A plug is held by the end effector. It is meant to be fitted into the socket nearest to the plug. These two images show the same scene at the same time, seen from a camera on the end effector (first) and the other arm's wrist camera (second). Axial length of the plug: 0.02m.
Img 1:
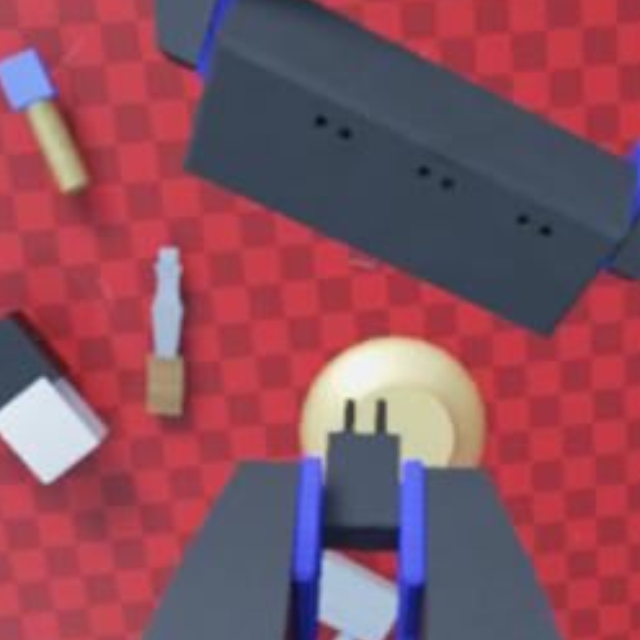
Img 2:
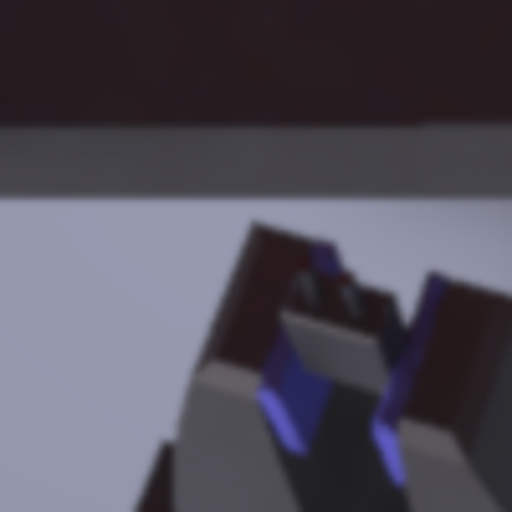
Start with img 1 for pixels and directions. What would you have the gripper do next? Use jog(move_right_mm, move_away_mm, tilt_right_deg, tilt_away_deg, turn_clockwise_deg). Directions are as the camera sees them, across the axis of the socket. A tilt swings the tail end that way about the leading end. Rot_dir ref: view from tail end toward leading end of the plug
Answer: jog(0.0, 0.1, -10, 8, 20)
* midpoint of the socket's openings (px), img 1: [435, 178]
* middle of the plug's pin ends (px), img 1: [365, 402]
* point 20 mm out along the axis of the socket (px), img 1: [404, 278]
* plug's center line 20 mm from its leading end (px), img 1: [360, 536]
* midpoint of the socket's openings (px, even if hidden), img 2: [335, 120]
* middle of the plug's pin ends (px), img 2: [325, 271]
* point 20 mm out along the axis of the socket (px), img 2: [329, 203]
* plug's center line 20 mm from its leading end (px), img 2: [359, 358]
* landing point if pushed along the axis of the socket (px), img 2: [335, 121]
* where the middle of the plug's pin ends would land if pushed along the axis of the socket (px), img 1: [436, 178]
